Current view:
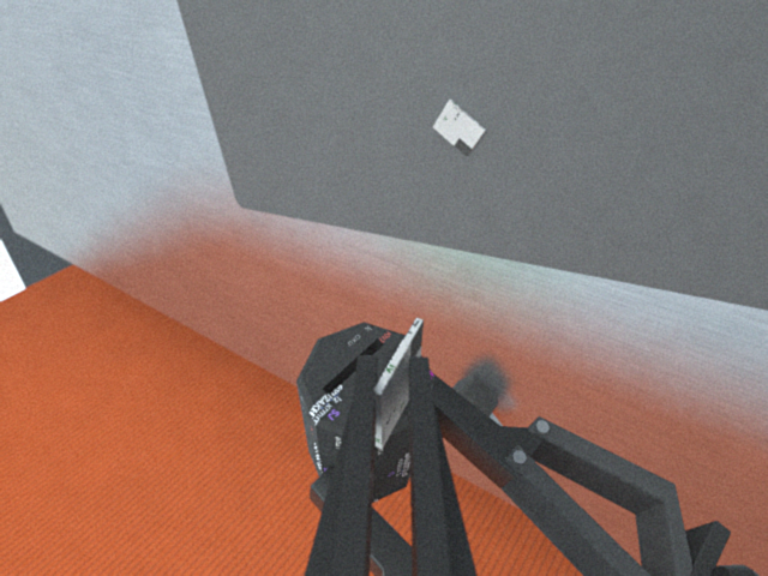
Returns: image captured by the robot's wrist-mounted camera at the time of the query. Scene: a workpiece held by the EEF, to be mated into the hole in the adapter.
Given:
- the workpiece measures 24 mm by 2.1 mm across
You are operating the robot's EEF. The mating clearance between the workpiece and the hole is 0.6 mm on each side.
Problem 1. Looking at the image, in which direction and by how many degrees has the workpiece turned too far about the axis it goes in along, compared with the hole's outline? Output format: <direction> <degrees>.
counterclockwise 14
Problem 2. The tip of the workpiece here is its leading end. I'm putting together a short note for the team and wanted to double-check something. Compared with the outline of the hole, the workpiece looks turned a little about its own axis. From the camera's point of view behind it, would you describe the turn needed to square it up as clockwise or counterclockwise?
Clockwise
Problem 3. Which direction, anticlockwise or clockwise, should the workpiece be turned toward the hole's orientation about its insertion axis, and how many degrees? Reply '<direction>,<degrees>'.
clockwise,14
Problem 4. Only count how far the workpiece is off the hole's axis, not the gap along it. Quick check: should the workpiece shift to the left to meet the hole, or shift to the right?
It should shift to the left.
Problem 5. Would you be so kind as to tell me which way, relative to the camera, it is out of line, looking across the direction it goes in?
Toward the camera
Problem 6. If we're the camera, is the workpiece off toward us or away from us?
toward us
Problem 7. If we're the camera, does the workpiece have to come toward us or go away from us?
away from us
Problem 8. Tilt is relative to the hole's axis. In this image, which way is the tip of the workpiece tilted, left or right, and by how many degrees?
Right, 3 degrees
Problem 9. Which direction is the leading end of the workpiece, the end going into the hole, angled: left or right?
right
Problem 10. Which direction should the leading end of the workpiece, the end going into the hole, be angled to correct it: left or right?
left
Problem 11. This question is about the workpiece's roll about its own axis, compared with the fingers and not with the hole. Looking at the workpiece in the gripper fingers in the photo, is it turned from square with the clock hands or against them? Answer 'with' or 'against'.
with
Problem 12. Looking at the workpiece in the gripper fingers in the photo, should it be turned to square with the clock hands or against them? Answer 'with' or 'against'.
against
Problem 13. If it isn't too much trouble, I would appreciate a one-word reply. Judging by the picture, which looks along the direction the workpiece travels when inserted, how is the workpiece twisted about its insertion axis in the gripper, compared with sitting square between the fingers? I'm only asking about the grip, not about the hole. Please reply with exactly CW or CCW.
CW
